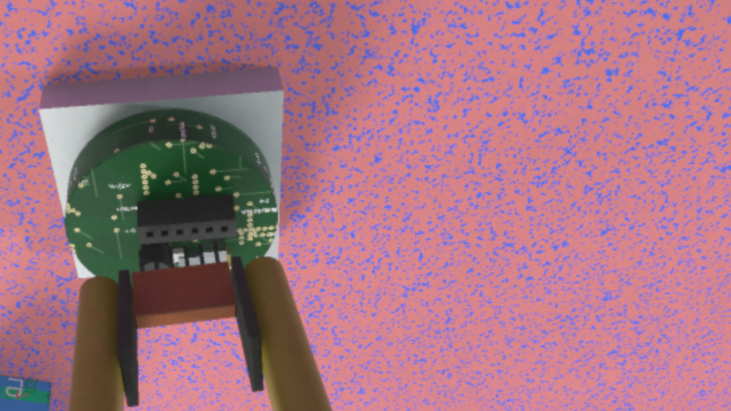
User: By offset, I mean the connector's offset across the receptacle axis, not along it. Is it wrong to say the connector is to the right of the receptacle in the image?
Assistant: Yes
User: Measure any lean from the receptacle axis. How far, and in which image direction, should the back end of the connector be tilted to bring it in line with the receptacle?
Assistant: 3° to the left
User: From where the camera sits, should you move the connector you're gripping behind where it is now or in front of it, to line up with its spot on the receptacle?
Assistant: In front
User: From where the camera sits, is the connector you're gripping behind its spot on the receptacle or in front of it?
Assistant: Behind
